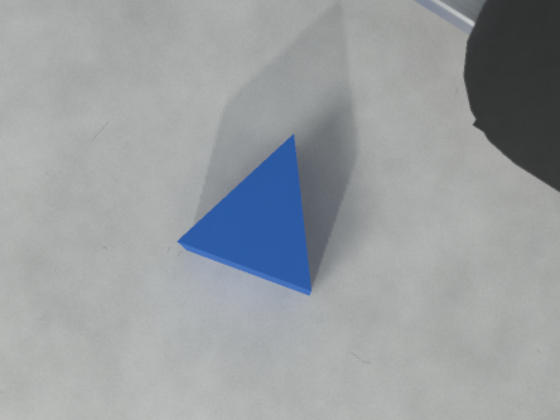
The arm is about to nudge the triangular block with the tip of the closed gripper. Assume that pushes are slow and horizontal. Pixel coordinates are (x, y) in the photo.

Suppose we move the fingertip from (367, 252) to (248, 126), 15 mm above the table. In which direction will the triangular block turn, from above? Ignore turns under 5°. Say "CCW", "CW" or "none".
CCW
